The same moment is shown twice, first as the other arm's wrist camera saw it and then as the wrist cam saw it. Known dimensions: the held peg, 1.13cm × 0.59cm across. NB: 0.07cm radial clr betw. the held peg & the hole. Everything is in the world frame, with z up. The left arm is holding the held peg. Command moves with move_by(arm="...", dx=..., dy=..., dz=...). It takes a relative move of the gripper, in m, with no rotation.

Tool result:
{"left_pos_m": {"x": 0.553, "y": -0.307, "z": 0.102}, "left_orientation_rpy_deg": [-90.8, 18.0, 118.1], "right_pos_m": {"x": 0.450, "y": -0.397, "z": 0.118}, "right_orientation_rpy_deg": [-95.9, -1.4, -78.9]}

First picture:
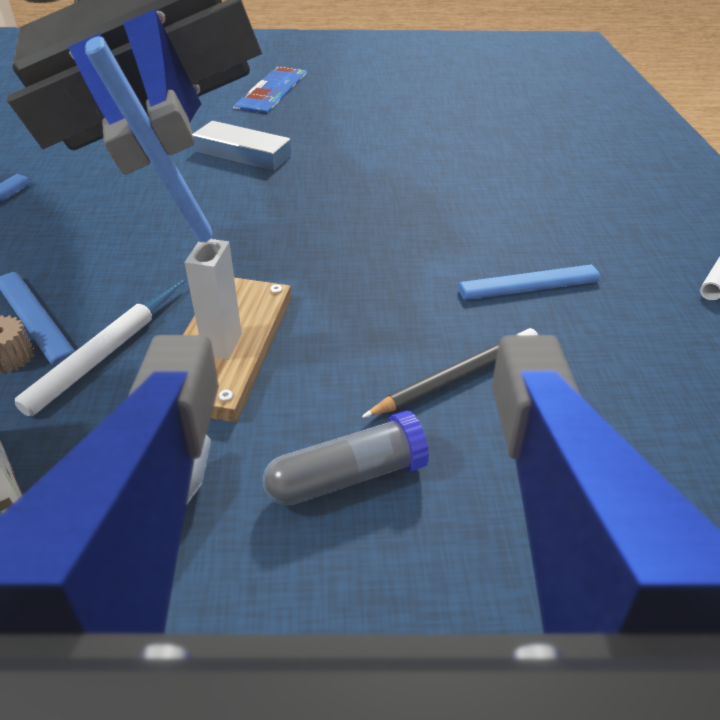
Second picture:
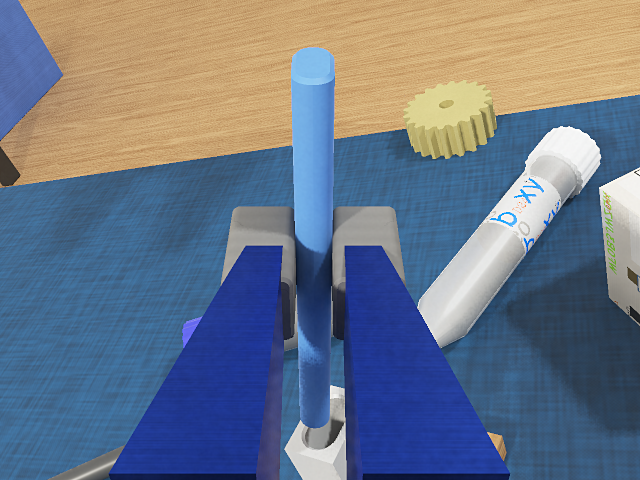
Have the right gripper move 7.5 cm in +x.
move_by(arm="right", dx=0.075, dy=0.000, dz=0.000)
